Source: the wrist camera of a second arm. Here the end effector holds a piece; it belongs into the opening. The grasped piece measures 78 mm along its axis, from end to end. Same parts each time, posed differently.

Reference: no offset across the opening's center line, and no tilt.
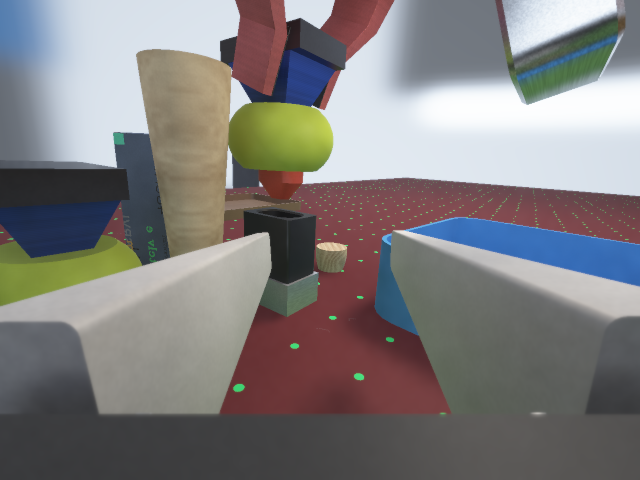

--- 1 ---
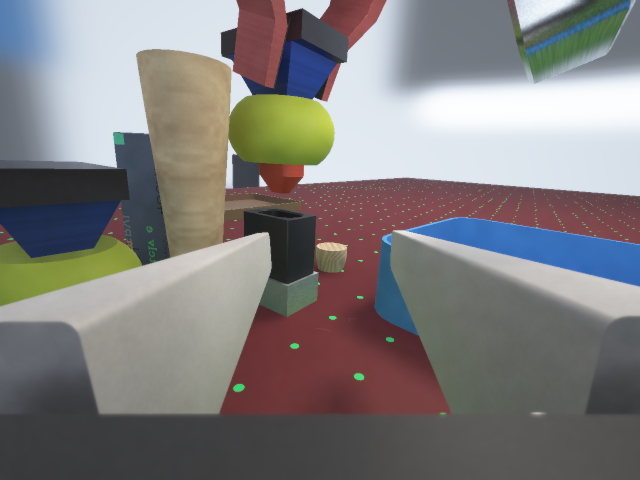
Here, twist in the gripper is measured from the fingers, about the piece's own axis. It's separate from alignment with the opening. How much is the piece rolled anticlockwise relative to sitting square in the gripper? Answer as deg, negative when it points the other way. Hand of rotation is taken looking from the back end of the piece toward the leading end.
0
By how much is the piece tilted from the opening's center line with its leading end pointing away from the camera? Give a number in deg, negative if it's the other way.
0
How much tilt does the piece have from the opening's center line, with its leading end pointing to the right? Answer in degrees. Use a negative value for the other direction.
0
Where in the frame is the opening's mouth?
(279, 213)
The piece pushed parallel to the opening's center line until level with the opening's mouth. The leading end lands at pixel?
(280, 213)
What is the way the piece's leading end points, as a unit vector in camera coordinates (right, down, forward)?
[-0.06, 0.96, 0.26]

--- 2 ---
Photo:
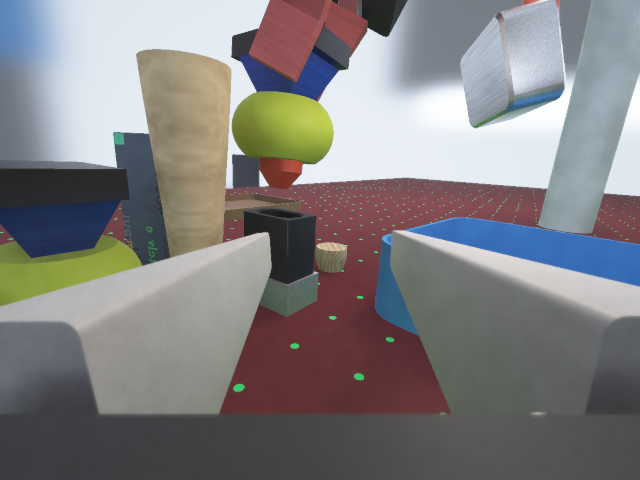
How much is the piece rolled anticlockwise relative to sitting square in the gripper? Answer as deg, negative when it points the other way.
-30
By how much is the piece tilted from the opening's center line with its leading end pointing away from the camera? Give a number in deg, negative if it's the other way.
-4
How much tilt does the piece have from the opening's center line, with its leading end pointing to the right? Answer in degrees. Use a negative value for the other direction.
-4
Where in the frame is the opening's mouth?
(279, 213)
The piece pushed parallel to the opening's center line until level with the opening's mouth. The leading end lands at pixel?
(278, 211)
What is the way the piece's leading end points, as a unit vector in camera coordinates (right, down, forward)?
[-0.11, 0.98, 0.18]

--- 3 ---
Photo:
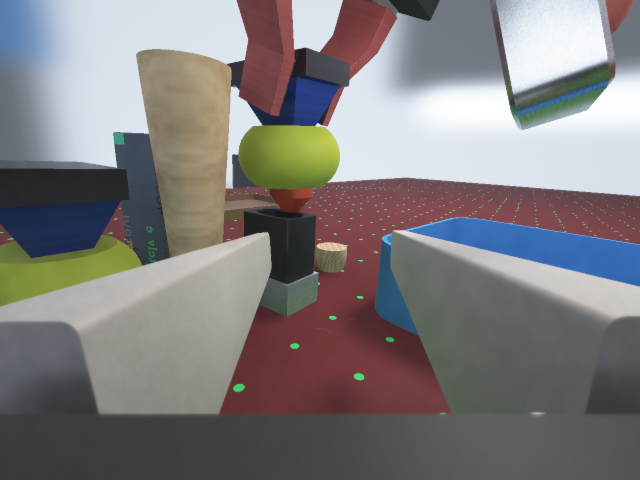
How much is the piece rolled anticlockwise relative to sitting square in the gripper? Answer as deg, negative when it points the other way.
-2
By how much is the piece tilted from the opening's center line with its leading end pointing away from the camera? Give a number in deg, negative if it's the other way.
3
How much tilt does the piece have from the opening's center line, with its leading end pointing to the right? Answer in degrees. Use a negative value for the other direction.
3
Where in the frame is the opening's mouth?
(279, 213)
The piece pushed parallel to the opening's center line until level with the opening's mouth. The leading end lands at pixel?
(290, 211)
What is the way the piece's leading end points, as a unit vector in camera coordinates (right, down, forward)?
[-0.01, 0.95, 0.32]
